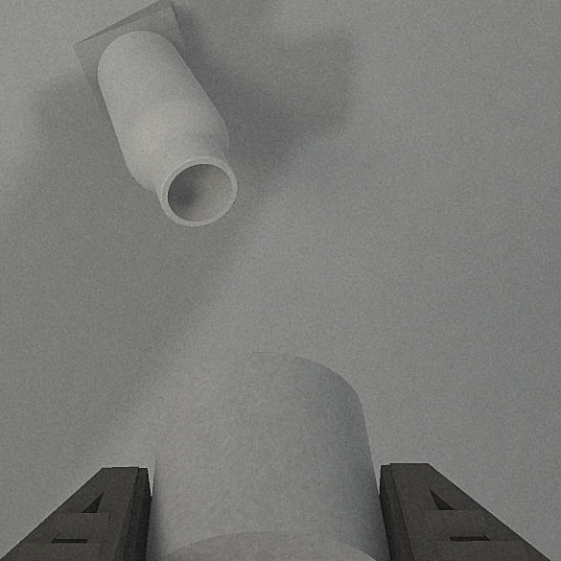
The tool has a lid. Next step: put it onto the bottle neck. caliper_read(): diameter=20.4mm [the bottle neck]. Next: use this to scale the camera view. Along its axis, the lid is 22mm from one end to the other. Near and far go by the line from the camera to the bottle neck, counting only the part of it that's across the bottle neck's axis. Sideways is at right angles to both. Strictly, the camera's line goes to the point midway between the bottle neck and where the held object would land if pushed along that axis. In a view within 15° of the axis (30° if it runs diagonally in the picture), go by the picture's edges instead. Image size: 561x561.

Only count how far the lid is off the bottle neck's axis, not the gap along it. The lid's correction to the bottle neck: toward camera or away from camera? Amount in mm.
Away from camera, 21 mm.

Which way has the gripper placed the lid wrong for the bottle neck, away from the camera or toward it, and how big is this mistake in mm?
Toward the camera, 21 mm.

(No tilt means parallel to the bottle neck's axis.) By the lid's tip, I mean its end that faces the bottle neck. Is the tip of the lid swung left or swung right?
It's swung right.

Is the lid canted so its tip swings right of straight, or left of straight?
Right

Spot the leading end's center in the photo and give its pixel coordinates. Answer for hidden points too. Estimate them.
(261, 421)

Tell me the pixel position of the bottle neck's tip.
(200, 193)

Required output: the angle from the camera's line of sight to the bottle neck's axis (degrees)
33°

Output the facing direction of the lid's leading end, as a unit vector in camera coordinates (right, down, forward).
[0.03, -0.58, 0.81]

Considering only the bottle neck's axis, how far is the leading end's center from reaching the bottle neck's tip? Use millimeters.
88 mm

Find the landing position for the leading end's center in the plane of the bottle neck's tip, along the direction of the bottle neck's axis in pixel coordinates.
(142, 135)

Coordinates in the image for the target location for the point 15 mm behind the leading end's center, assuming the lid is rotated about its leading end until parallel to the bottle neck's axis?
(303, 522)

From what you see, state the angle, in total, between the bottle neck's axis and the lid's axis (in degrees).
17°
